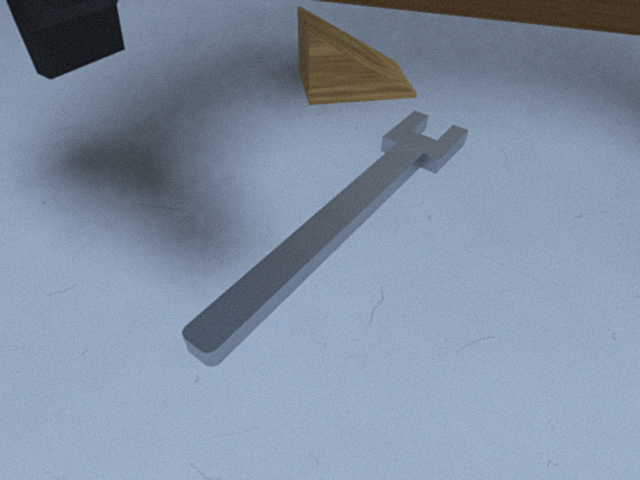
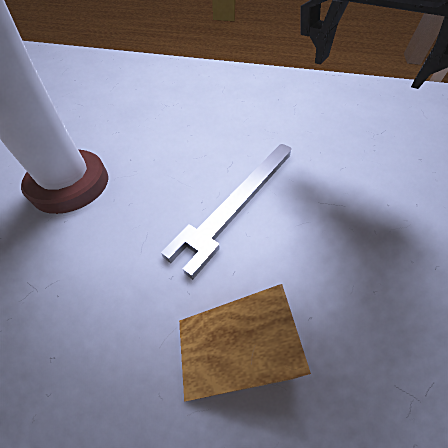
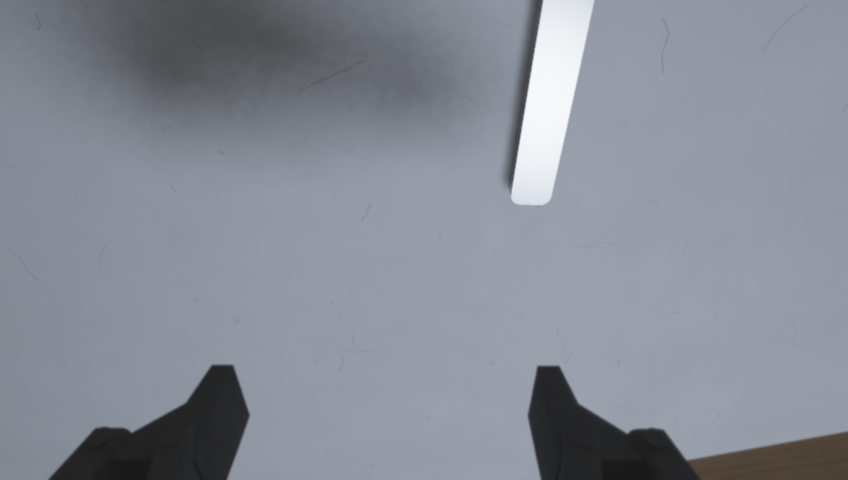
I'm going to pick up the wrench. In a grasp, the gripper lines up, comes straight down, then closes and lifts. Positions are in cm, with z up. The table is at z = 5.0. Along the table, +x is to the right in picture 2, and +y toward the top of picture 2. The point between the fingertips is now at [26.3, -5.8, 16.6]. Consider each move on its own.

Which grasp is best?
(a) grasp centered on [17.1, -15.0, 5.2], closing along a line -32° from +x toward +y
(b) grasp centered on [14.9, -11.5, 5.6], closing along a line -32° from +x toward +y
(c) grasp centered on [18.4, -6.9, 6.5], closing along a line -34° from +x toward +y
(b)

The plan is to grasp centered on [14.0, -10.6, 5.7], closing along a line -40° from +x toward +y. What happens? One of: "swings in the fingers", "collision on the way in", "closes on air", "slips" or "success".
success

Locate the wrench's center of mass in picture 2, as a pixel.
[235, 202]

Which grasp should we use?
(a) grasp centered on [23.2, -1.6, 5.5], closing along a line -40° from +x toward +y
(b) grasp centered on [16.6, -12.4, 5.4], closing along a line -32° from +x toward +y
(b)

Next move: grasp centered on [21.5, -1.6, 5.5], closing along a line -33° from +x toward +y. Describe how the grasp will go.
It swings in the fingers, since they grip too far from its center of mass.

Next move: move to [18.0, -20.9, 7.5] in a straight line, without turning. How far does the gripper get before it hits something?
All the way

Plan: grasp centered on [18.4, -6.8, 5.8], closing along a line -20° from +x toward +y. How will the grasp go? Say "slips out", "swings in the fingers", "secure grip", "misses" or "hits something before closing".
secure grip

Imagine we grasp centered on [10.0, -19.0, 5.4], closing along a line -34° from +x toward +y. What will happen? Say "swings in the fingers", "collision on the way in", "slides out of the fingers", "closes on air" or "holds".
collision on the way in

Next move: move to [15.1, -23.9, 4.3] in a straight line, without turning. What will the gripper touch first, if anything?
The wedge

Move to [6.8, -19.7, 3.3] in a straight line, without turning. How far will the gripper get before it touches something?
About 23.9 cm

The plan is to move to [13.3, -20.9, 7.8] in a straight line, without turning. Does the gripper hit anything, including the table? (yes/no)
yes
